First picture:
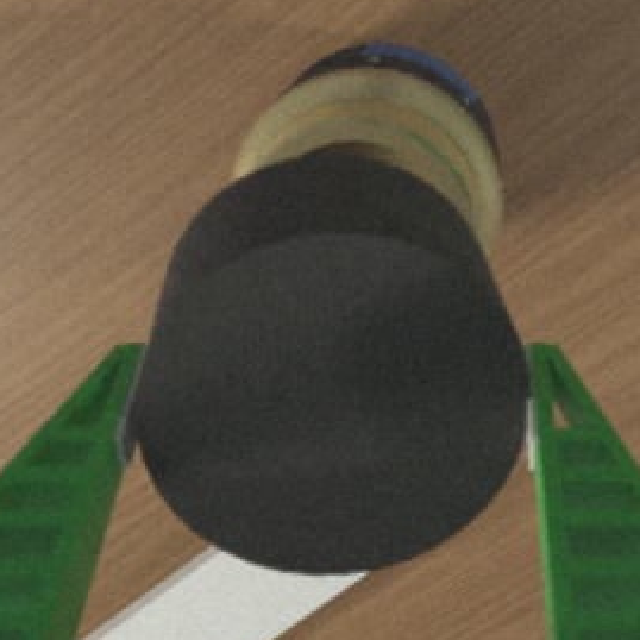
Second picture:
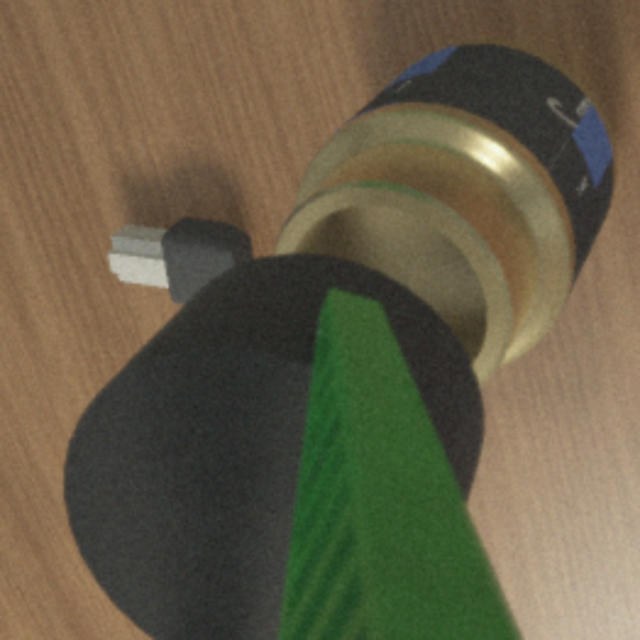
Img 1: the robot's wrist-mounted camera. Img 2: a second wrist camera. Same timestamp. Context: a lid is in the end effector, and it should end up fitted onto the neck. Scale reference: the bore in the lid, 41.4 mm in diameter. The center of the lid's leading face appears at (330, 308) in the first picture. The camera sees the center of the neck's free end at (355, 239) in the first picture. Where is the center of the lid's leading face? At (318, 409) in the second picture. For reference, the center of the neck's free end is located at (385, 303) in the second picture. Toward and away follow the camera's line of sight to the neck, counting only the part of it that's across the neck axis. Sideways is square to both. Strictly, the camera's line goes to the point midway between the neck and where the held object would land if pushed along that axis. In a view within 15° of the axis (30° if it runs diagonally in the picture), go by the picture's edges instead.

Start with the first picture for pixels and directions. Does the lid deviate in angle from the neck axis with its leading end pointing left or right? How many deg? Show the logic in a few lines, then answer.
Leading end at (330, 308)
20 mm back along its center line: (335, 379)
If it were straight, that would be at (310, 366)
The difference has a component of 27.8 px right
At about 8.18 px/mm, that's 27.8 / 8.18 = 3.4 mm
Its rear end leans asin(3.4 / 20) = 10° that way, so its leading end points left
Answer: left, 10 degrees

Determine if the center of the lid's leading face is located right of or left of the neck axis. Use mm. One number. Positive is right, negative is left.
-0.4

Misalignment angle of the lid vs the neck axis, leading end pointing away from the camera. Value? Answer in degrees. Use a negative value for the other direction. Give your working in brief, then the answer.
Leading end at (330, 308)
20 mm back along its center line: (335, 379)
If it were straight, that would be at (310, 366)
The difference has a component of 5.5 px farther from the camera
At about 7.49 px/mm, that's 5.5 / 7.49 = 0.7 mm
Its rear end leans asin(0.7 / 20) = 2° that way, so its leading end points closer to the camera
Answer: -2

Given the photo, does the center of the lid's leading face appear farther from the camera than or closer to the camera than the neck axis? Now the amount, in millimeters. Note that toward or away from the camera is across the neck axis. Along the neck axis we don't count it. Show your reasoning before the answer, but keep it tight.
The first picture: leading end at (330, 308), neck at (355, 239)
The second picture: leading end at (318, 409), neck at (385, 303)
Let g be the gap along the axis, d the offset away from the first picture's camera, and s the offset to the right in the first picture
s ≈ -0.4 mm
In the first picture it looks 10.2 mm out along the axis: 0.31 g + 0.95 d = 10.2
In the second picture it looks 16.9 mm out along the axis: 0.59 g + 0.11 d - 0.8 s = 16.9
Solving: g = 27.8 mm, d = 1.7 mm
Answer: farther, 1.7 mm

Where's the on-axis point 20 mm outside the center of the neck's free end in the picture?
(342, 280)

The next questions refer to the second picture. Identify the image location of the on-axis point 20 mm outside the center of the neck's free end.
(334, 369)

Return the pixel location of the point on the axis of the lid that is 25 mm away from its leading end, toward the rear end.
(259, 512)

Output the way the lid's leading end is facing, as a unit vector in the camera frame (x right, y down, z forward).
[0.21, -0.40, 0.89]

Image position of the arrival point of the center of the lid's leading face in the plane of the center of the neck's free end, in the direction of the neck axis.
(391, 312)

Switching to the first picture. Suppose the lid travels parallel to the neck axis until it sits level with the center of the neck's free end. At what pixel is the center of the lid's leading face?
(350, 247)

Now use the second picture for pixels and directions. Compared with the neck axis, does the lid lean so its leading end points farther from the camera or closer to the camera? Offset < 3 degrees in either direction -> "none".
farther

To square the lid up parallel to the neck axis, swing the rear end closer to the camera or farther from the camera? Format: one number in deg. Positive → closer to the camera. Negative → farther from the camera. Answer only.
-9
